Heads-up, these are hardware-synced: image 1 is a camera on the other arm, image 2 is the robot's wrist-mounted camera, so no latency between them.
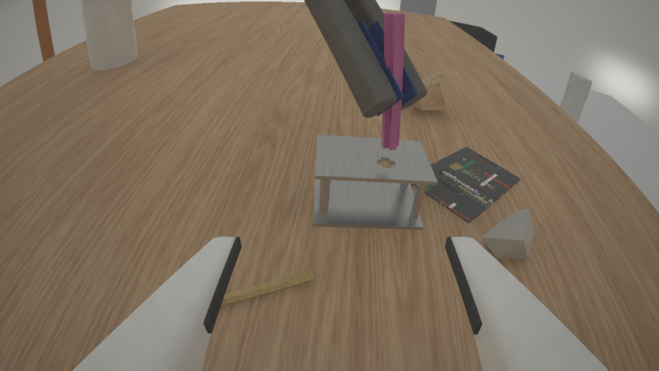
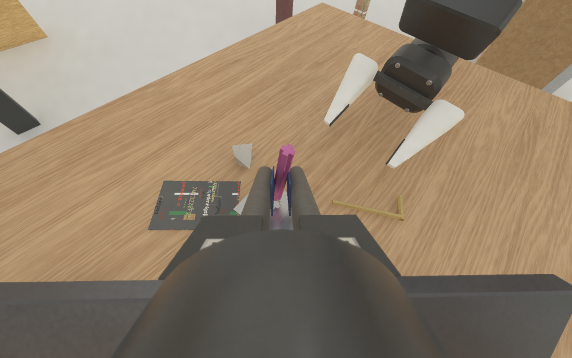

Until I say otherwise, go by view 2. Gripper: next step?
Tilt the held peg's top 5° to the left and 4° away from the viewer, pivoting on its bottom. Twist it 12° clockwise, as seen from its top. Move the held peg 1 mm to the left and 1 mm toward the viewer. Then push it straight in.
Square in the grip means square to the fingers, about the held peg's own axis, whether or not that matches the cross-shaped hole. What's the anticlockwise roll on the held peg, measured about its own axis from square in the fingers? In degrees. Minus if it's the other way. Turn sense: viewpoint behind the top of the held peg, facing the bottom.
-27
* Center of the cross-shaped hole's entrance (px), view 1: (386, 162)
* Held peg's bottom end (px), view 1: (390, 145)
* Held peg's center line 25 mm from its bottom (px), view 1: (392, 100)
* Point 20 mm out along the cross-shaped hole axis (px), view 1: (392, 129)
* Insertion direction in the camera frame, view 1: [-0.06, 0.80, 0.60]
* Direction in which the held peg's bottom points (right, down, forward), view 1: [0.05, 0.80, 0.60]
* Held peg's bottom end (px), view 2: (276, 196)
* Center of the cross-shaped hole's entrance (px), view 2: (275, 203)
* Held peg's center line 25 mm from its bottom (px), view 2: (279, 183)
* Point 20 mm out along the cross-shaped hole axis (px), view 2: (275, 192)
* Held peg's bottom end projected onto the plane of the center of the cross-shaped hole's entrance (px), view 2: (276, 202)
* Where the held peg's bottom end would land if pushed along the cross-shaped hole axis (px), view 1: (386, 163)
